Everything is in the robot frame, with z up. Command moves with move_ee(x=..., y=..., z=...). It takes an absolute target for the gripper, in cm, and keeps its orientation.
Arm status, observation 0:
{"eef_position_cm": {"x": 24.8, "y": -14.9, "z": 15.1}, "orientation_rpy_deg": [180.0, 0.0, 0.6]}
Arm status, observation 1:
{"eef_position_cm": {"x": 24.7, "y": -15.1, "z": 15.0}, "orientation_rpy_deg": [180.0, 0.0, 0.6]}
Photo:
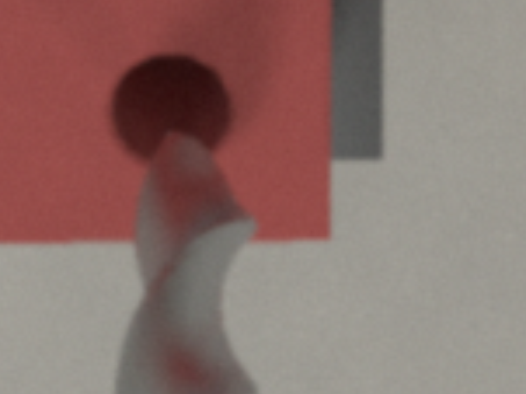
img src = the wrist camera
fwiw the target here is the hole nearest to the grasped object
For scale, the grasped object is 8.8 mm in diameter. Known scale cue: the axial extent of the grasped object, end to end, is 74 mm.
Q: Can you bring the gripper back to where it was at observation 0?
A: move_ee(x=24.8, y=-14.9, z=15.1)
